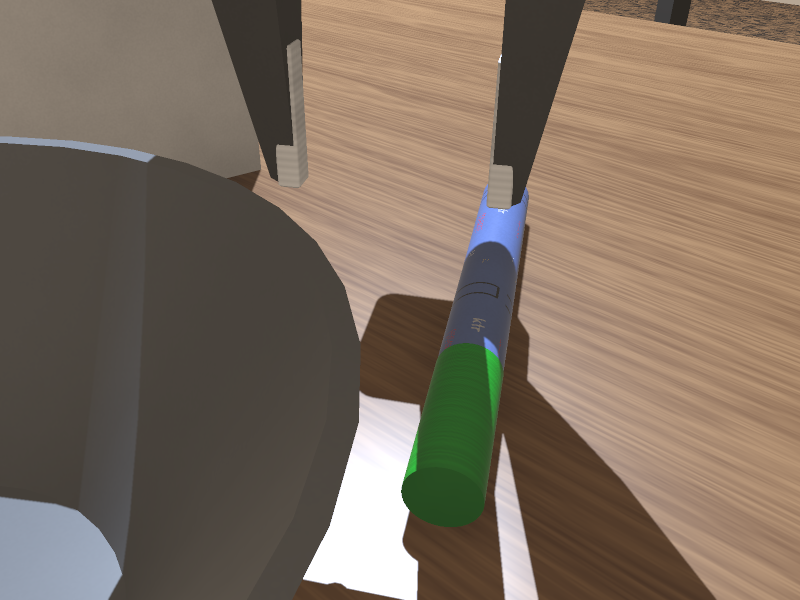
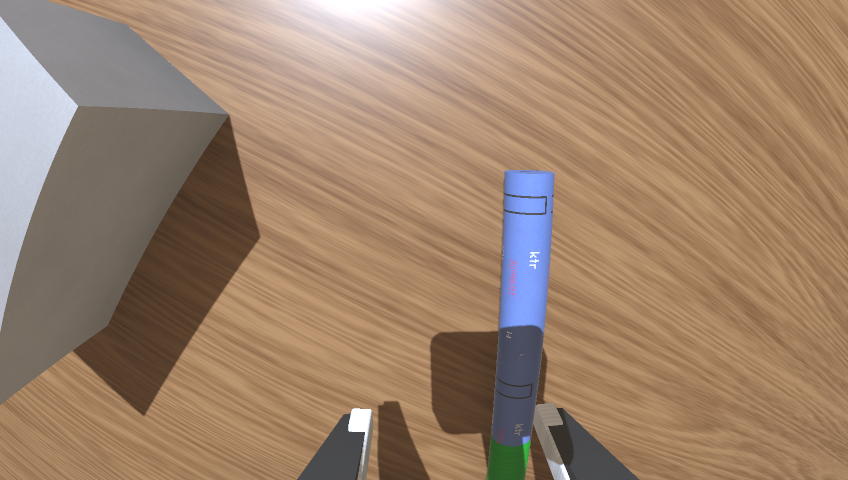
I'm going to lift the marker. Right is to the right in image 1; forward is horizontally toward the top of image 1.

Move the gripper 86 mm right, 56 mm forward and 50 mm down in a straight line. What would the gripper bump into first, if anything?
The marker
